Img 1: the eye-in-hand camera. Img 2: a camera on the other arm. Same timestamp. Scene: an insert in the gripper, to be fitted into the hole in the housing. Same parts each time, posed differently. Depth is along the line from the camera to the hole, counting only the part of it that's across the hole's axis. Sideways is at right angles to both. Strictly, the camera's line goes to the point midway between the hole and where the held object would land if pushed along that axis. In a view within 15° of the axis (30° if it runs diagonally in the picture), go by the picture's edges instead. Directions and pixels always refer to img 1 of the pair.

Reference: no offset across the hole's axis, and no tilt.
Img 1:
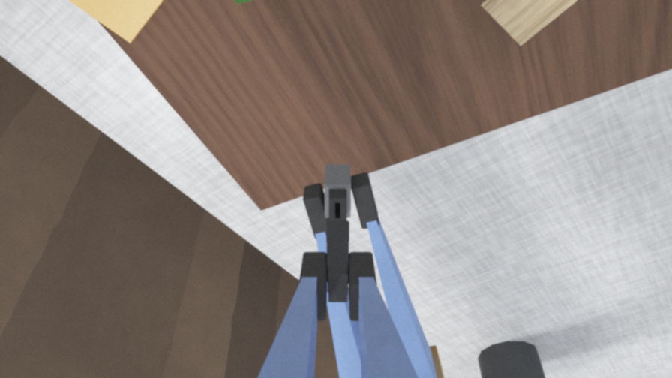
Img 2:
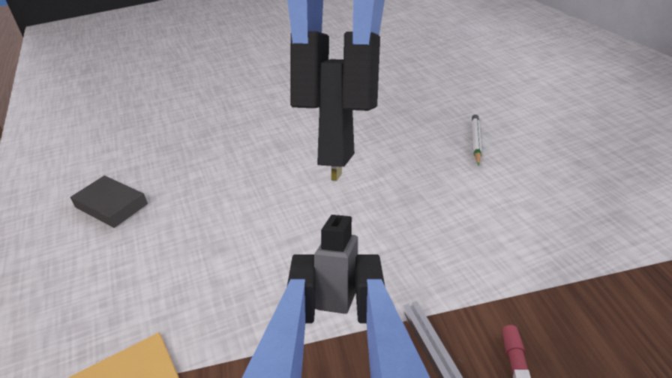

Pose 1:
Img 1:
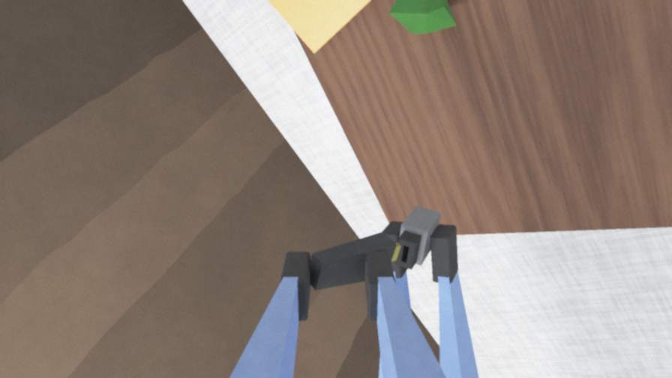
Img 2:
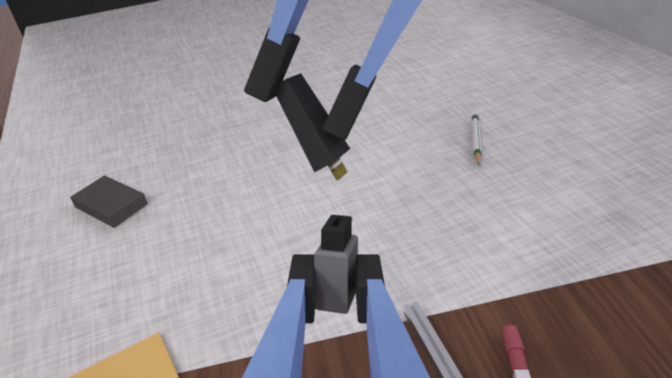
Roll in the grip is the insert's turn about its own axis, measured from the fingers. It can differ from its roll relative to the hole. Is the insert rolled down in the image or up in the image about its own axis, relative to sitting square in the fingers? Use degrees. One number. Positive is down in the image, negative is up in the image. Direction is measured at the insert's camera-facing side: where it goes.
21

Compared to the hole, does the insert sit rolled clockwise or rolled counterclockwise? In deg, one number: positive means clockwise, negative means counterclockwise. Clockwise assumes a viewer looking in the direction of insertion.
8
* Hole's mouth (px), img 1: [405, 254]
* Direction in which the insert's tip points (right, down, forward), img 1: [0.83, -0.12, 0.55]

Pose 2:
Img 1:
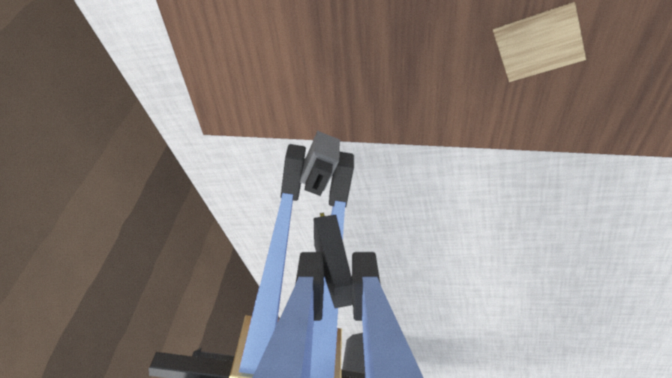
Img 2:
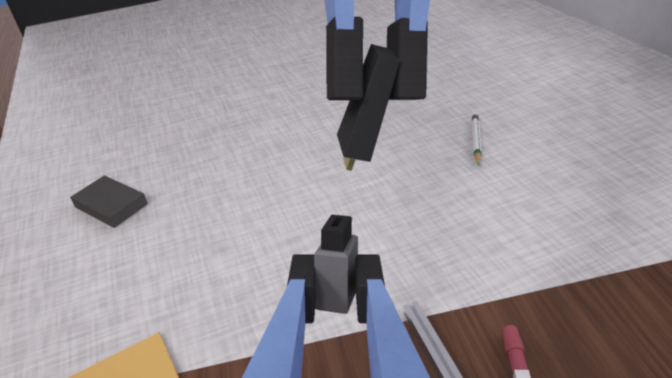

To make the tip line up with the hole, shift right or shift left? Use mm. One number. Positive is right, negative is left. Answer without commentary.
-3

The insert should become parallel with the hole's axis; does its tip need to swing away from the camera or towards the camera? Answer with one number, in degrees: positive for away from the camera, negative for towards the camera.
10

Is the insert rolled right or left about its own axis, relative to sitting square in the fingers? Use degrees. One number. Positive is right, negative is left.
1

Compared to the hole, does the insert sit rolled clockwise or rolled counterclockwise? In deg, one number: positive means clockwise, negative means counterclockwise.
-23
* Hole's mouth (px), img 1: [317, 181]
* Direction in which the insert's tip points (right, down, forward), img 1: [-0.22, -0.66, 0.72]
